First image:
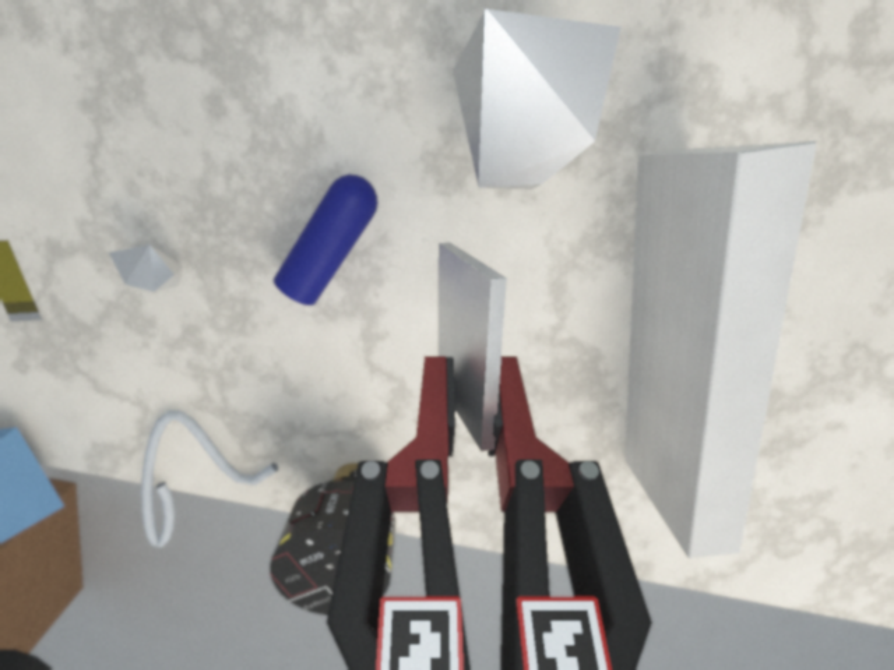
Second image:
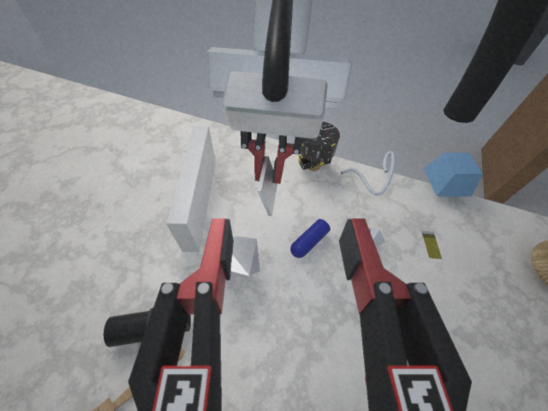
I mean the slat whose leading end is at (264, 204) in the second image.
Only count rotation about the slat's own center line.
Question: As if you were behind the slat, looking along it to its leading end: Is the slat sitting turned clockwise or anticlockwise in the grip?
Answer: clockwise
